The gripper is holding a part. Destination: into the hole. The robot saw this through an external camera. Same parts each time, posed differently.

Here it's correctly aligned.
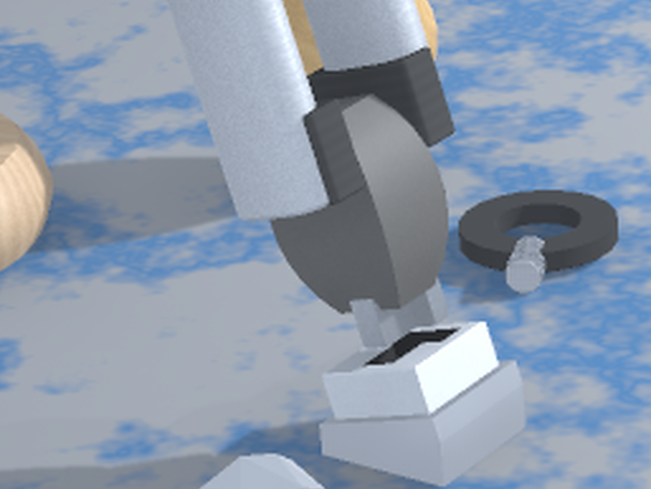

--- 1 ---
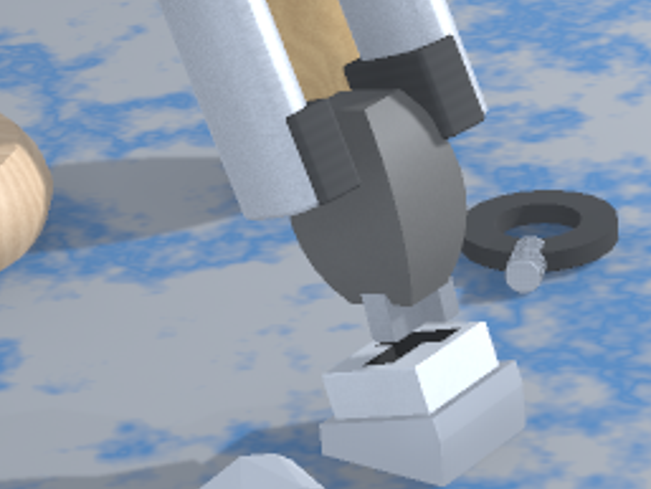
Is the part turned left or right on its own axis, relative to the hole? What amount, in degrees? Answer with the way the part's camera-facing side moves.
1 deg left
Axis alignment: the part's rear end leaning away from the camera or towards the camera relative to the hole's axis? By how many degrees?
4 deg towards
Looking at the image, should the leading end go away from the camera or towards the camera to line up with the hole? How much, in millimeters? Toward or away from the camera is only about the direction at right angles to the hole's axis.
2 mm away
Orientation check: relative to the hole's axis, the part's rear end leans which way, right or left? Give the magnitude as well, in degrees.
4 deg right
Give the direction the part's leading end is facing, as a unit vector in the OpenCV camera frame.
[0.26, 0.92, 0.28]

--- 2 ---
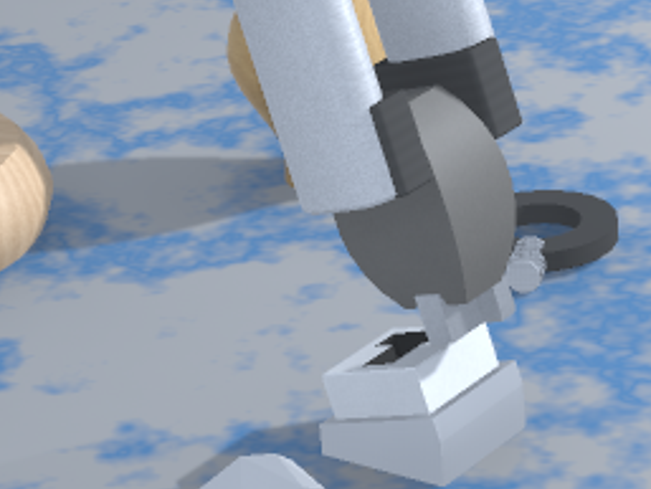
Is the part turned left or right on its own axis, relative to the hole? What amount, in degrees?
0 deg
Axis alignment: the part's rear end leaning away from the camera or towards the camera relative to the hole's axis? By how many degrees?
0 deg
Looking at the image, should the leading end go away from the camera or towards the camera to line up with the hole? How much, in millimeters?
11 mm away
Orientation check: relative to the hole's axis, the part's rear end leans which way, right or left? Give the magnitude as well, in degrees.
0 deg
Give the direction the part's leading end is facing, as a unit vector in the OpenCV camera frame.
[0.32, 0.92, 0.21]

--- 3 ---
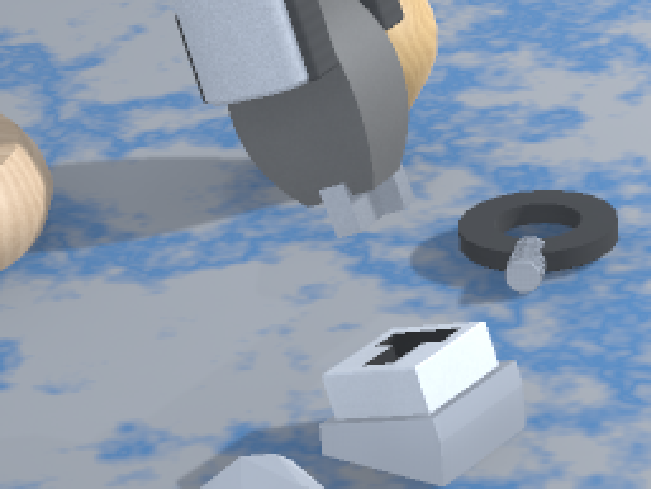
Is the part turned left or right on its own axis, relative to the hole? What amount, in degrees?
11 deg right
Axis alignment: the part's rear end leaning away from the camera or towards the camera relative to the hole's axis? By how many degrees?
2 deg away
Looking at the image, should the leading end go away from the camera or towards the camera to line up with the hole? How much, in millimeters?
5 mm away
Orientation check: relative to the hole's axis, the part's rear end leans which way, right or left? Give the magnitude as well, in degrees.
3 deg left
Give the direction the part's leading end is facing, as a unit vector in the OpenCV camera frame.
[0.38, 0.91, 0.17]

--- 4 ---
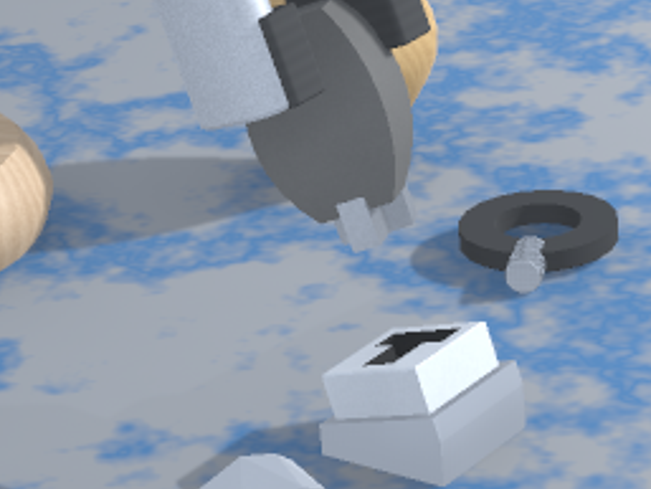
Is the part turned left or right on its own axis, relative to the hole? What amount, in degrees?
25 deg right
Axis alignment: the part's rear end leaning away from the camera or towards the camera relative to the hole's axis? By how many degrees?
2 deg away
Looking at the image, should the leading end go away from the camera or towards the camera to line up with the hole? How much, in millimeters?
2 mm towards
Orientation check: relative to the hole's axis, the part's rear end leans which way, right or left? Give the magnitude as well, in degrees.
2 deg left
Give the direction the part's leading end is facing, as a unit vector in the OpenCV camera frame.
[0.36, 0.92, 0.17]

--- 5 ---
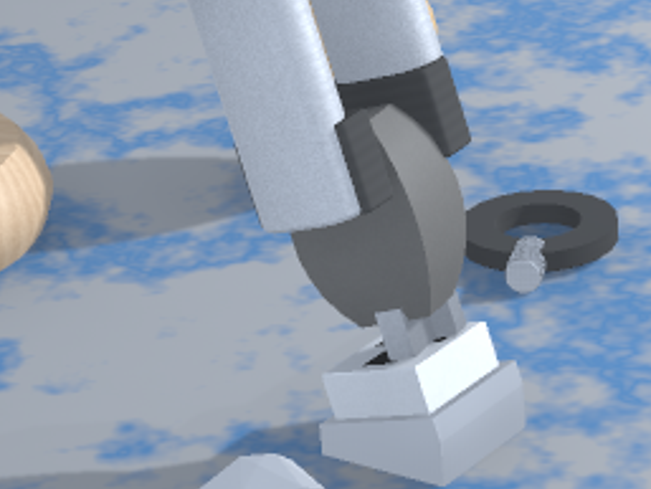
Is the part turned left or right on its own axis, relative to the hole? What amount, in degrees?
12 deg right
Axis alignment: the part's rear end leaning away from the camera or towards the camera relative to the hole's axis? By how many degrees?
0 deg
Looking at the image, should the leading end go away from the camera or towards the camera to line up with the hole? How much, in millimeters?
2 mm away
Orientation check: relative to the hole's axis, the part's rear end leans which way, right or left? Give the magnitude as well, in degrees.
0 deg
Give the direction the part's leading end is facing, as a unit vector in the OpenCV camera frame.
[0.32, 0.92, 0.21]

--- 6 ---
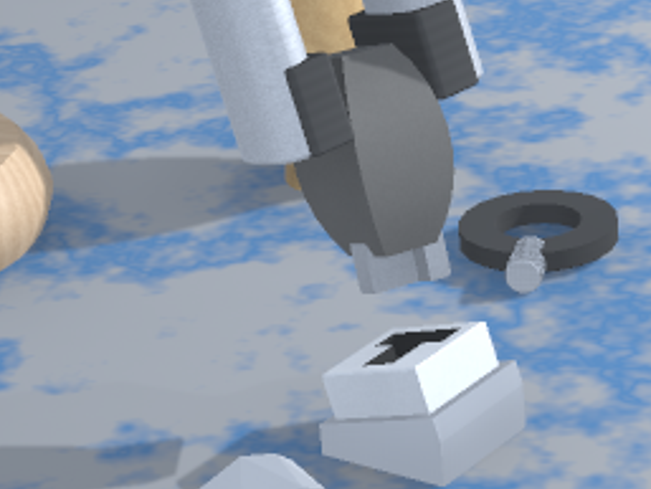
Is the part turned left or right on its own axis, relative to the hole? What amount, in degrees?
22 deg left
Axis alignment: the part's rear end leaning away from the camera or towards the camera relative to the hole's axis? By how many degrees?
6 deg away
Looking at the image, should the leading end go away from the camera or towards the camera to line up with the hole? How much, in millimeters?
9 mm towards
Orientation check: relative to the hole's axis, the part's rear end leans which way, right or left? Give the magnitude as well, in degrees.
5 deg right
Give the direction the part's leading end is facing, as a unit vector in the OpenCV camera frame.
[0.23, 0.97, 0.12]

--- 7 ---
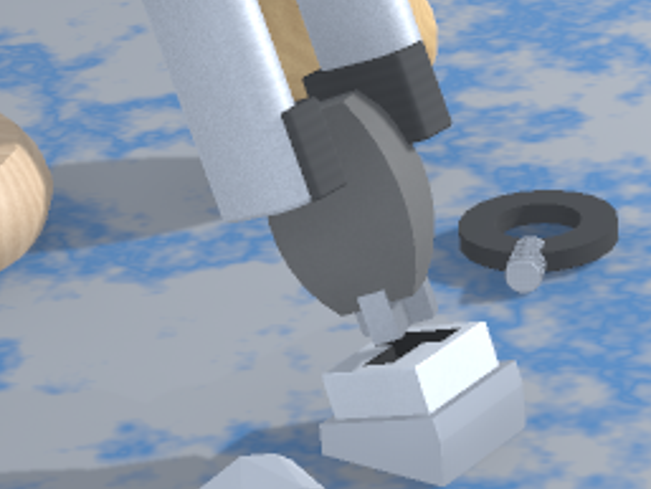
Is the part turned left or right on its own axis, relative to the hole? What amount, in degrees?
25 deg right
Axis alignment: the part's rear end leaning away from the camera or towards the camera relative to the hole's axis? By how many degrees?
4 deg away
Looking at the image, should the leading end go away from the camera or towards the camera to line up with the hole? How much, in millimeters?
1 mm towards
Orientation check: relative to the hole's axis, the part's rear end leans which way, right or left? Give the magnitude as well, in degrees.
2 deg left
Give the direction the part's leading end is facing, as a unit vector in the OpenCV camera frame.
[0.35, 0.92, 0.14]
